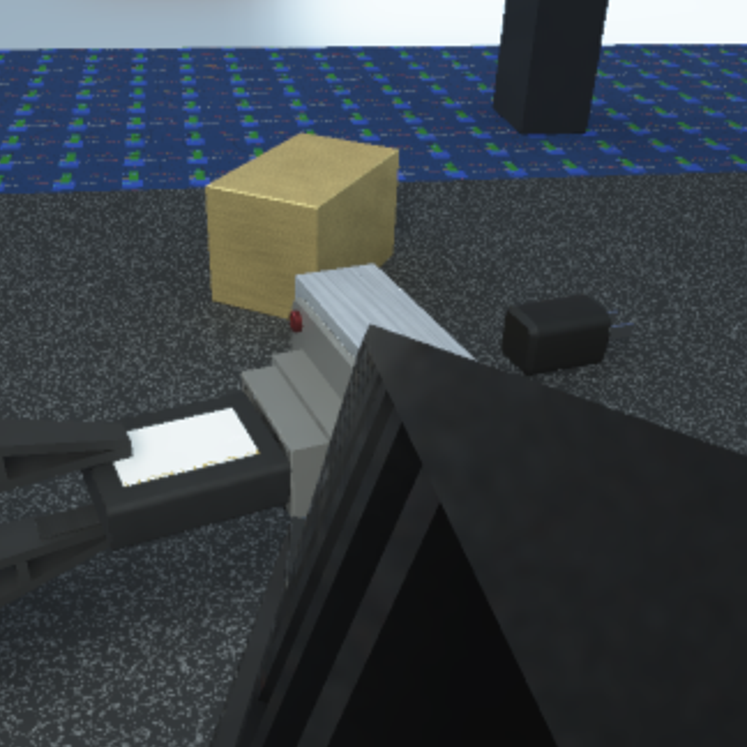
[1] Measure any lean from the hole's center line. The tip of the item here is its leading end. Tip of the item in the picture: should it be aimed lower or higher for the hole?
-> lower
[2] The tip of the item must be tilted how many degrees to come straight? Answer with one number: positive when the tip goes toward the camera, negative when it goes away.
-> +3°
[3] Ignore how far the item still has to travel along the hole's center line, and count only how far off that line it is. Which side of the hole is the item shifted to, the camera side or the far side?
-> The camera side, 3 mm.
